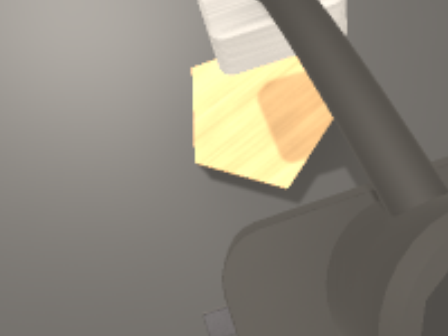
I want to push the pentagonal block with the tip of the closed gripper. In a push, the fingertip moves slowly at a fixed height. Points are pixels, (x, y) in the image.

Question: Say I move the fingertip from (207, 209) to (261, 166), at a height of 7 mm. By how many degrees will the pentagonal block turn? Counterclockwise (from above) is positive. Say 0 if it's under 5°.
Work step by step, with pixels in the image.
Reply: In the image, it goes mostly right.
The center of mass is at (258, 114).
The push's line passes below the center of mass.
Pushing right, below the center of mass, turns it counterclockwise.
Answer: 20
